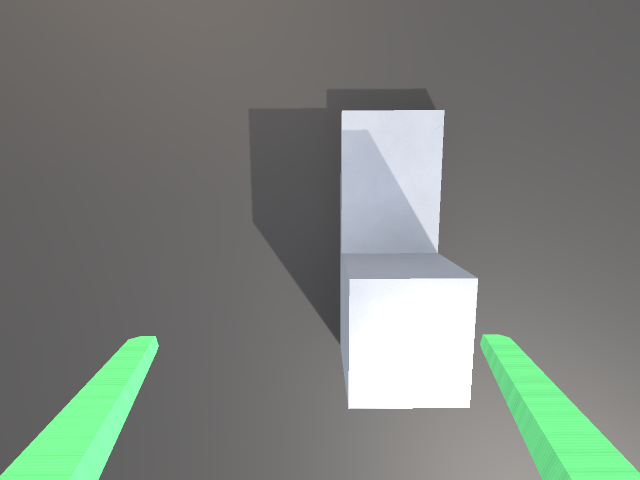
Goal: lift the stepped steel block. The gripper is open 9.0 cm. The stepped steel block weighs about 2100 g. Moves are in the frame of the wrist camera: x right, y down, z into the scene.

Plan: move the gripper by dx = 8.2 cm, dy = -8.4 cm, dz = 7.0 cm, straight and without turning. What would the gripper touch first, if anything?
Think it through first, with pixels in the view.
Path of the gripper's tip: (319, 340) to (495, 118)
Height above the table: 12.4 cm to 4.1 cm
Nothing is in the way.
Answer: Nothing

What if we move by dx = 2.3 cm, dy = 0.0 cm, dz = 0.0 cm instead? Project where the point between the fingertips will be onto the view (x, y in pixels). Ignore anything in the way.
(402, 340)

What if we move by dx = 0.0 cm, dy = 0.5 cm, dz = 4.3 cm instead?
(319, 323)

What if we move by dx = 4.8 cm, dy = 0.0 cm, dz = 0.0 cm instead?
(492, 340)

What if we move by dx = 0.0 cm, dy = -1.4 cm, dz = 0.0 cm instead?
(319, 290)

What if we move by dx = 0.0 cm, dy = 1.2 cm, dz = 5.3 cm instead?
(319, 335)

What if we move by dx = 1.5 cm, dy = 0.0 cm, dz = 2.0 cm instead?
(365, 323)

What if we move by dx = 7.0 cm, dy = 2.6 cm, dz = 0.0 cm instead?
(572, 432)
